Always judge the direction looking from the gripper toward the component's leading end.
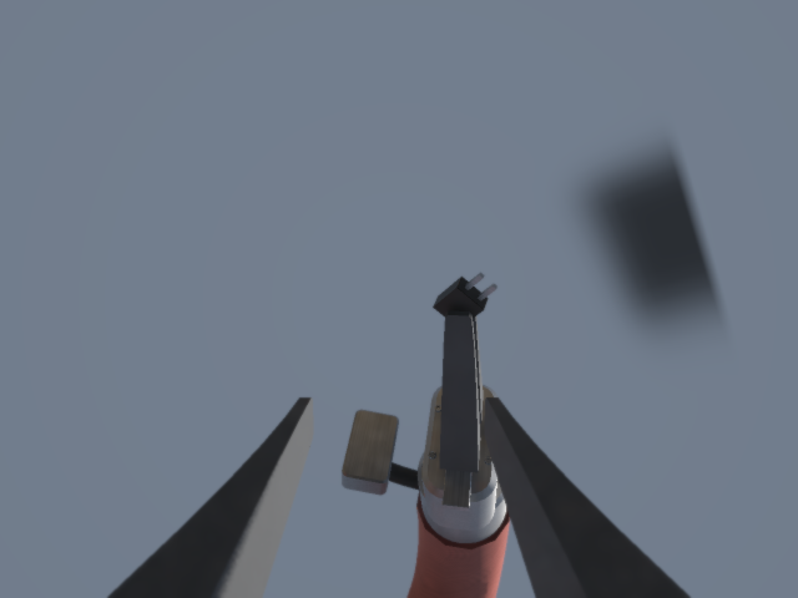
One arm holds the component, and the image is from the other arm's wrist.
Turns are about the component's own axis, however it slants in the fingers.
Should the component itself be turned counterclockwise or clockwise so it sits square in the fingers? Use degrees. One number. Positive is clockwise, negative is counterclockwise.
13

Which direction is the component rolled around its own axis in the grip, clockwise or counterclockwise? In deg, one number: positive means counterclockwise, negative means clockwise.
13
